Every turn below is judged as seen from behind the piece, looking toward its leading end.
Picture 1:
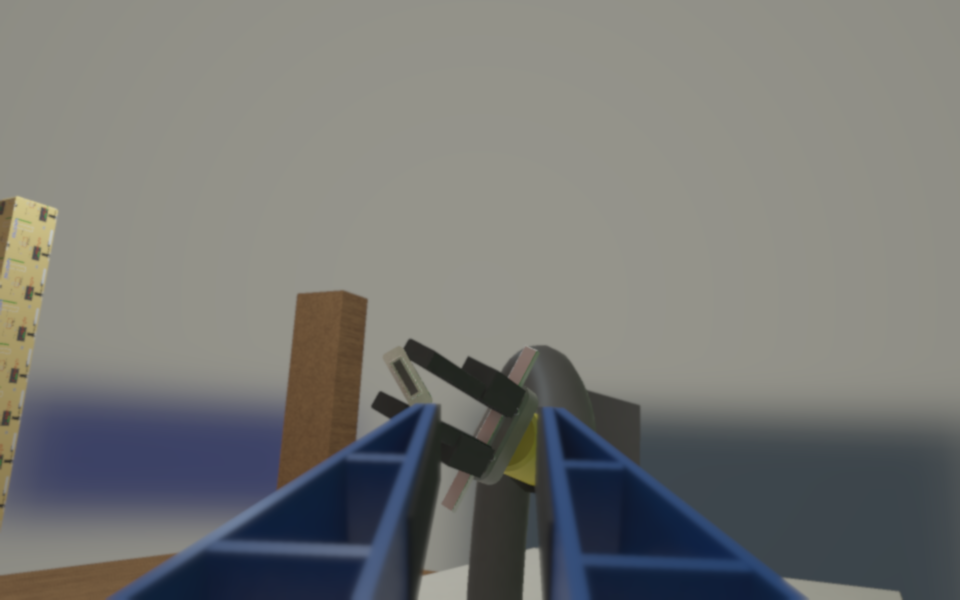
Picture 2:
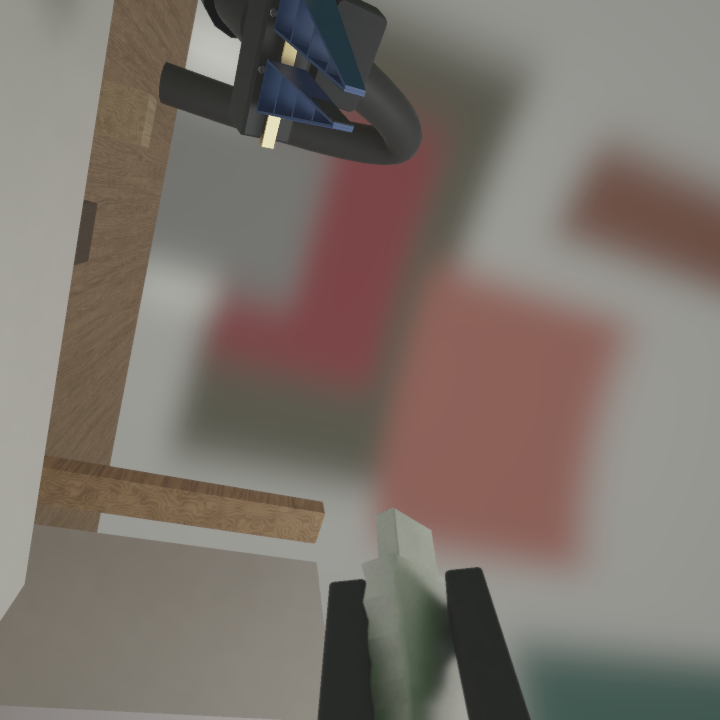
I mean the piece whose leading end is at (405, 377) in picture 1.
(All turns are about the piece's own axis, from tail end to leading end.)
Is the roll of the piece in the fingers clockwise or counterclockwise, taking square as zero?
counterclockwise
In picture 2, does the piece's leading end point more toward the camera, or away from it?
away
